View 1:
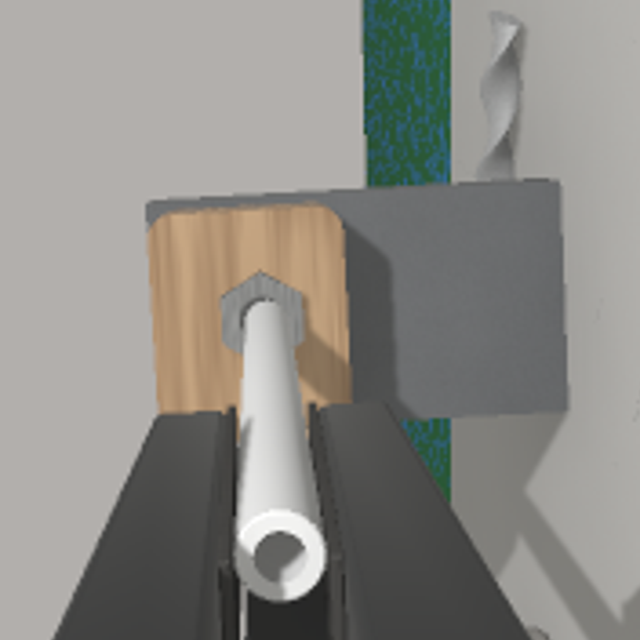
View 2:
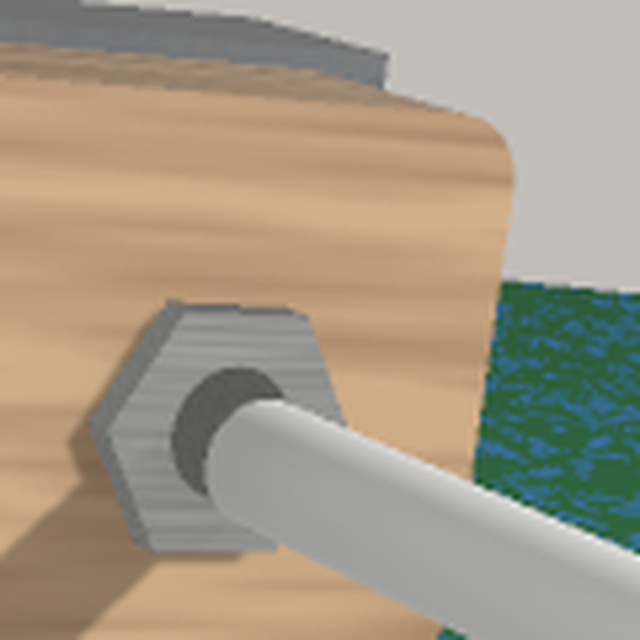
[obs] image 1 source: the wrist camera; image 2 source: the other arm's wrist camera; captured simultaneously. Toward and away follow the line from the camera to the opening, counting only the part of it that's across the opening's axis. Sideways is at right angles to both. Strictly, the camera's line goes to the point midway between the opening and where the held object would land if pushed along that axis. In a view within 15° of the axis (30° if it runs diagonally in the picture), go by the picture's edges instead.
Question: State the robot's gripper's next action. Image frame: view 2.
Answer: Shift the held pipe 0.001 m toward the top of the picture. Then slide it straight in.
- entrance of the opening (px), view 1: (262, 319)
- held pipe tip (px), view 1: (267, 322)
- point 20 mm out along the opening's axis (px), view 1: (262, 337)
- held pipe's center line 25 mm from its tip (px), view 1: (268, 348)
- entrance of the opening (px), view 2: (231, 434)
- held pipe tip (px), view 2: (262, 463)
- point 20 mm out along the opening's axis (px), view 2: (440, 527)
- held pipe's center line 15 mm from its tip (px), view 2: (415, 534)
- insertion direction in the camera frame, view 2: [-0.54, -0.24, 0.81]
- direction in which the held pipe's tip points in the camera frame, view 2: [-0.53, -0.24, 0.82]
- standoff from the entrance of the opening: 0.003 m
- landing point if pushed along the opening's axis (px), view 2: (229, 448)
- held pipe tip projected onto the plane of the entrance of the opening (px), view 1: (267, 319)
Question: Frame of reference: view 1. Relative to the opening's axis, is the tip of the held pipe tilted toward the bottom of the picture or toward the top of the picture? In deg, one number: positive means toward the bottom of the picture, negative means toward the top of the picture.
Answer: -1
